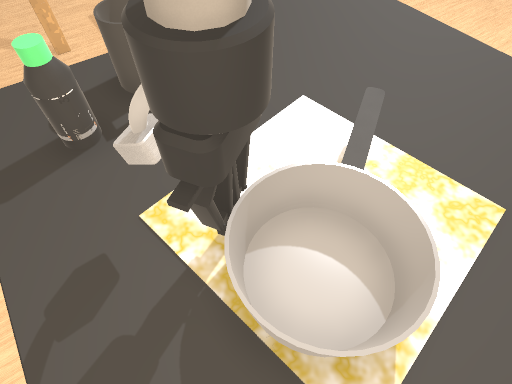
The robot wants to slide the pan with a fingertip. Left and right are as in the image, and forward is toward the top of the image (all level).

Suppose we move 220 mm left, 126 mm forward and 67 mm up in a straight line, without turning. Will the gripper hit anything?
Yes
